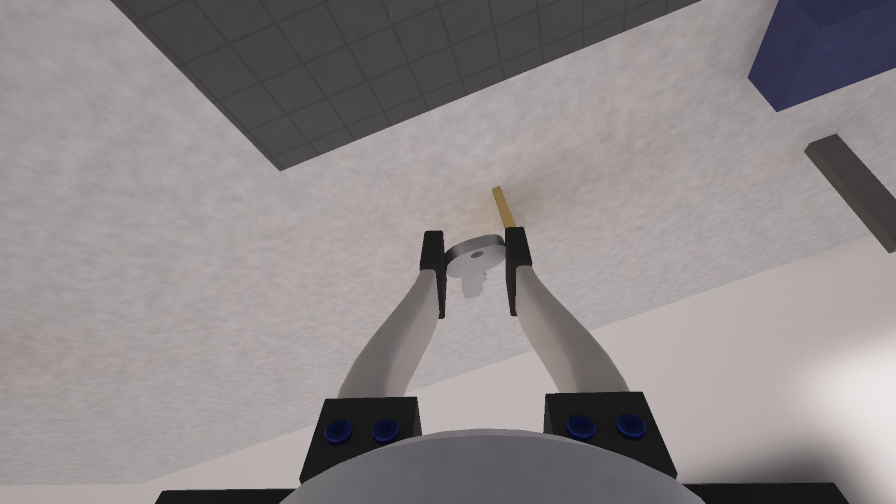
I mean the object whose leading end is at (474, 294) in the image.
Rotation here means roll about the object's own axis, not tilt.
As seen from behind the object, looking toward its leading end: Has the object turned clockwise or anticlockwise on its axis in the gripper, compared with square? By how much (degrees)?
16 degrees anticlockwise
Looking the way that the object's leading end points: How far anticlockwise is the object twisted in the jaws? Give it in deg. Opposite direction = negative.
16
